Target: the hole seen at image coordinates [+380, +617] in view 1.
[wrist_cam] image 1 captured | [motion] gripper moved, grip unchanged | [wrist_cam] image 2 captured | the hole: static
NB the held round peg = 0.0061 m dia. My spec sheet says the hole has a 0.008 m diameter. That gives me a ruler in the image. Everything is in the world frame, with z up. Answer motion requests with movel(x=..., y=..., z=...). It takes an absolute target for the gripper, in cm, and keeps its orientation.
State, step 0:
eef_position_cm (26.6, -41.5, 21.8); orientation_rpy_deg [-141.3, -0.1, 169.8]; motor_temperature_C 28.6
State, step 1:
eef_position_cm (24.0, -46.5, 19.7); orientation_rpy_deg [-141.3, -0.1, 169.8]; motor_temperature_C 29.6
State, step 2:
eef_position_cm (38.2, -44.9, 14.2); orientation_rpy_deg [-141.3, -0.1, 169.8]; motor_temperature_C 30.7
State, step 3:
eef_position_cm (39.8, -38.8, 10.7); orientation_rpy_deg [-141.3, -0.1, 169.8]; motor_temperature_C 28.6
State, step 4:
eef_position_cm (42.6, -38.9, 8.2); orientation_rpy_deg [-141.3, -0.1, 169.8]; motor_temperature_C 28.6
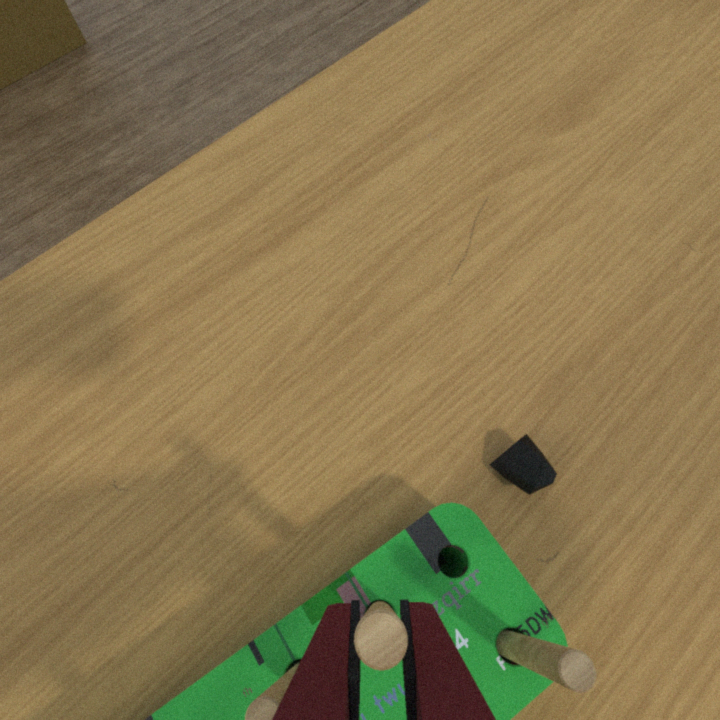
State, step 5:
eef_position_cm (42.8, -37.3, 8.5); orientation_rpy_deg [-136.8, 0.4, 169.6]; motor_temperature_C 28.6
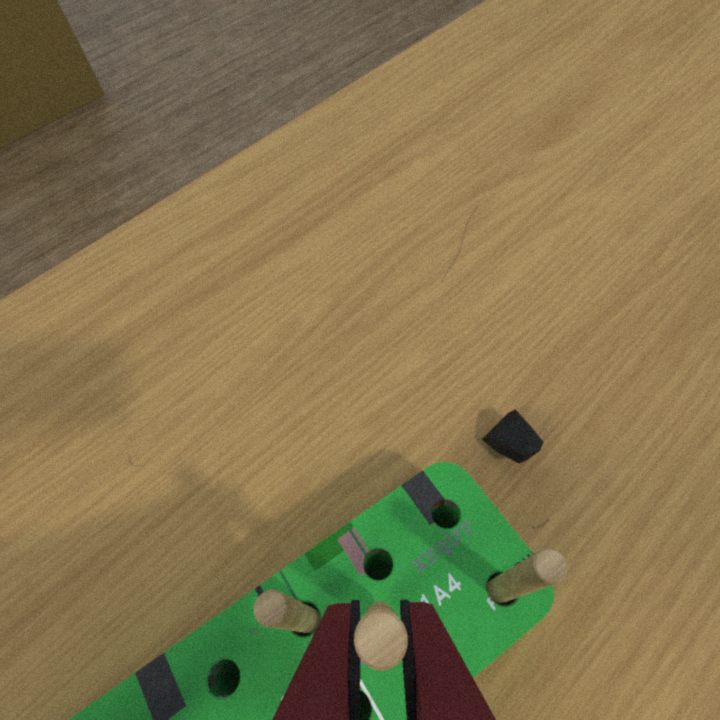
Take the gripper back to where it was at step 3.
movel(x=39.8, y=-38.8, z=10.7)
